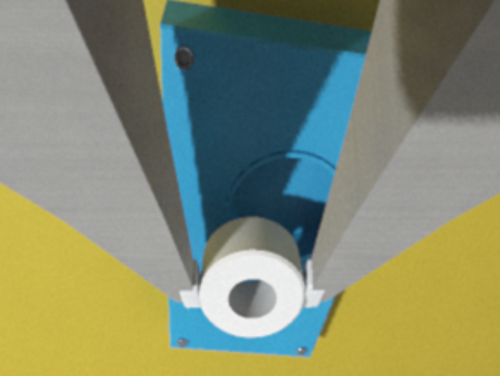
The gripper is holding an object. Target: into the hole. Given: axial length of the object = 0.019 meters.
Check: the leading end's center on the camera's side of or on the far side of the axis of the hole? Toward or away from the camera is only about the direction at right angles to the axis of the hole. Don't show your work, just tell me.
far side
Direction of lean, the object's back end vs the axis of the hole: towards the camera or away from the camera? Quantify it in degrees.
7° towards
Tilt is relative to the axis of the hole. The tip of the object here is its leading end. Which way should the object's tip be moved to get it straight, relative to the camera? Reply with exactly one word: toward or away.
toward
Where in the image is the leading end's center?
(250, 263)
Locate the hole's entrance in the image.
(286, 214)
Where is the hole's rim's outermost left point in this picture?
(230, 220)
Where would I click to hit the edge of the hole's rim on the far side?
(287, 260)
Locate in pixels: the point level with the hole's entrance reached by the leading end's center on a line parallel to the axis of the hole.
(250, 245)
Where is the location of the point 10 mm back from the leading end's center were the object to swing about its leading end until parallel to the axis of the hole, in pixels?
(251, 284)
